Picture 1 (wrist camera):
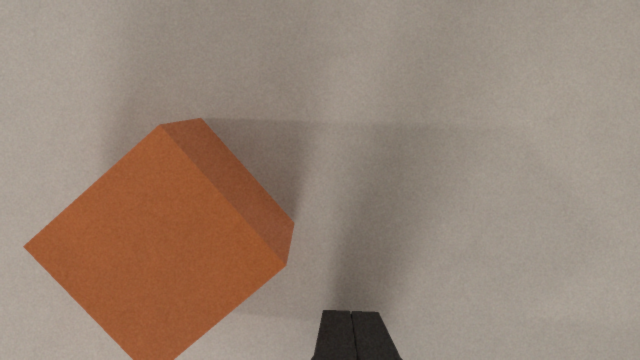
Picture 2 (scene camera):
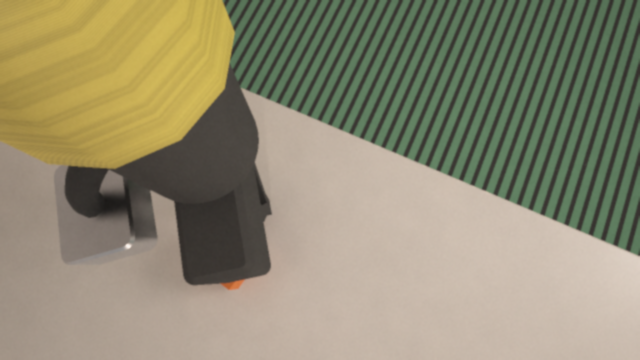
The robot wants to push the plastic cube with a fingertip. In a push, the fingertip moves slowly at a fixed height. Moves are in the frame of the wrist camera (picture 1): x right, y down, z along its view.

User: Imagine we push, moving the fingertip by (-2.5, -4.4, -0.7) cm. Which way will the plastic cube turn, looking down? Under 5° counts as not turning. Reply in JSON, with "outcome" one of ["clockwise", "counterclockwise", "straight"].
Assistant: {"outcome": "counterclockwise"}
